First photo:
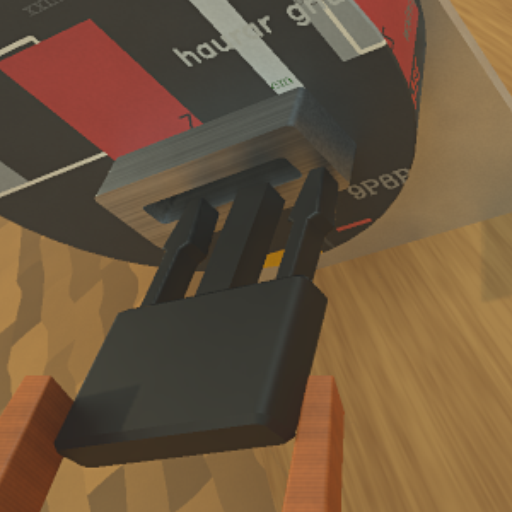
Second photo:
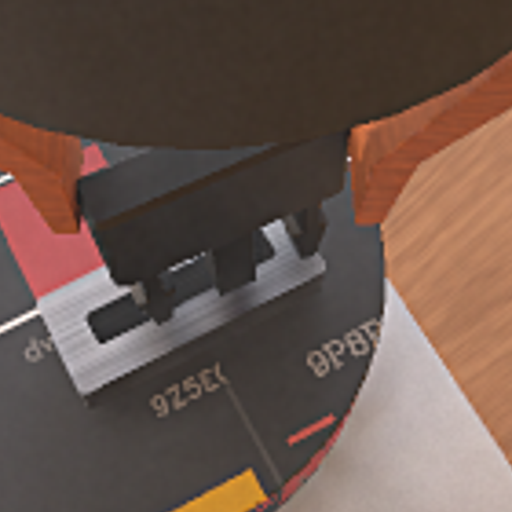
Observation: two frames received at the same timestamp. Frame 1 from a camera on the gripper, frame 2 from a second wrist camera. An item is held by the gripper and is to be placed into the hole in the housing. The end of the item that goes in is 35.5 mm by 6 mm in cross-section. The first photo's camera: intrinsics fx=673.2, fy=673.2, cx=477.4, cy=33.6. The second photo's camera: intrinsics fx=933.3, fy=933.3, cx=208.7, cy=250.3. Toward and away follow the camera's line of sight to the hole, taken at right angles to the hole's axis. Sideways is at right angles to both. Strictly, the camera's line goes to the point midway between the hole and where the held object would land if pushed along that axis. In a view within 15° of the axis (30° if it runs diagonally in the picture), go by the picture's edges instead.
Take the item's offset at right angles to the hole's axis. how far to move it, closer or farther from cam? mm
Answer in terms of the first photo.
farther, 4.6 mm
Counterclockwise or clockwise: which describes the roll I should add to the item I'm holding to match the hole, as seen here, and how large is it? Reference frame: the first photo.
Counterclockwise, 4°.
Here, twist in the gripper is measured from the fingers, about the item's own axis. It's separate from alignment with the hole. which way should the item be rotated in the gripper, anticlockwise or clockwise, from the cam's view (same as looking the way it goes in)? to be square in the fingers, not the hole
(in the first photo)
clockwise
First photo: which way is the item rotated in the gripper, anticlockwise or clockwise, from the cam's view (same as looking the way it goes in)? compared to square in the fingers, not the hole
anticlockwise
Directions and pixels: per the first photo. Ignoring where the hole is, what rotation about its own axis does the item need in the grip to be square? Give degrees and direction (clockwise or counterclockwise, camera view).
23° clockwise
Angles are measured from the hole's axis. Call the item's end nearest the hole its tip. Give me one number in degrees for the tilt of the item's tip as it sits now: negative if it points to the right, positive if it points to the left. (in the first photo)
-3°
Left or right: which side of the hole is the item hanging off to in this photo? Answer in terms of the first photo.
right
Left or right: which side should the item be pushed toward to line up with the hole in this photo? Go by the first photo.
left
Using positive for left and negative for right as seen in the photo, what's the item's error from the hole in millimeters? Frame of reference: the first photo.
-7.8 mm
